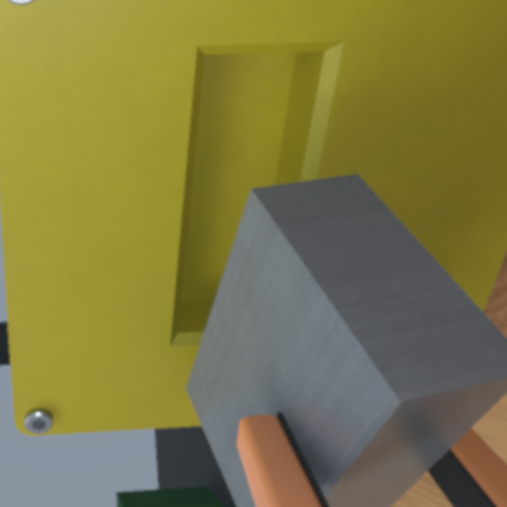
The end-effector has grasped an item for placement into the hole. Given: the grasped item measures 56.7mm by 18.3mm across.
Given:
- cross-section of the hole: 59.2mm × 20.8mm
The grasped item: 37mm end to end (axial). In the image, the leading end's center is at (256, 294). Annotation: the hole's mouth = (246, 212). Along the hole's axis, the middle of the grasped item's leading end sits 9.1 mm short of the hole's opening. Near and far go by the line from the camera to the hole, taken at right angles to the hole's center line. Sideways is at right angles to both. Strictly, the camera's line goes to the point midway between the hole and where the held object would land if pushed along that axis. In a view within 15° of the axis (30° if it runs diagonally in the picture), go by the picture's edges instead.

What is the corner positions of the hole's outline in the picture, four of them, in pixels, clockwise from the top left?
(207, 57), (329, 54), (276, 333), (179, 339)
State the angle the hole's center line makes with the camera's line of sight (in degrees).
34°
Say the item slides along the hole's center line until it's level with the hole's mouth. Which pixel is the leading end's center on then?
(240, 268)
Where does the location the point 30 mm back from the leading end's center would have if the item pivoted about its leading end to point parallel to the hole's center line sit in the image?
(328, 415)
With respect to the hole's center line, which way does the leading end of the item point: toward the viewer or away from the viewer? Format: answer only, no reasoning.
Toward
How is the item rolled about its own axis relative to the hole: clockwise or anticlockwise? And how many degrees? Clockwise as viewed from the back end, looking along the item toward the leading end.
0°
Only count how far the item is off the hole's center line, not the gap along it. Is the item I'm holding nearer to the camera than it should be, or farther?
It's farther than it should be.
